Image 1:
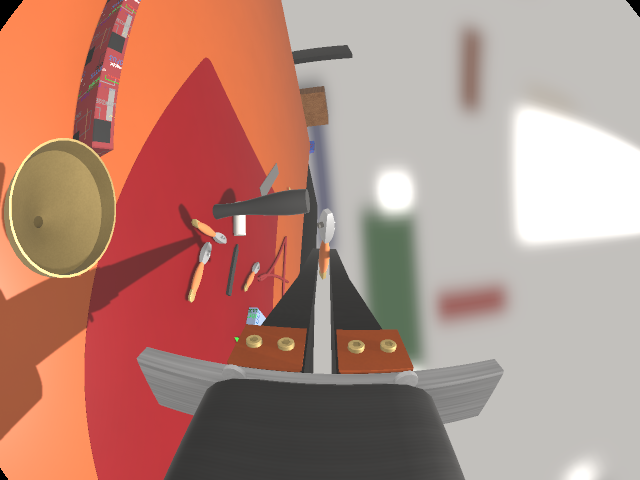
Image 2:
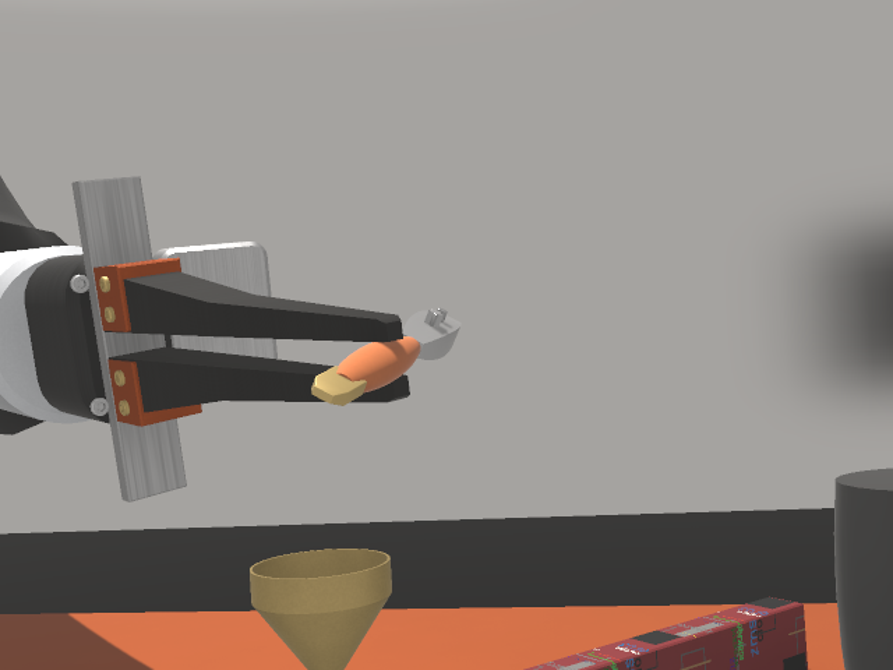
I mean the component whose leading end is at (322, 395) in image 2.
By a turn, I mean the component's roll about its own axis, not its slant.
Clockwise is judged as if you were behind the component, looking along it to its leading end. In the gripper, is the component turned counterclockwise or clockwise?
counterclockwise

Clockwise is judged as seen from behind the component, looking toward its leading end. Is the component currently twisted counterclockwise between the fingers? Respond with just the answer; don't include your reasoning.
yes

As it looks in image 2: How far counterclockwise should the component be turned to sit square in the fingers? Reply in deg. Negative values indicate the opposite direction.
30
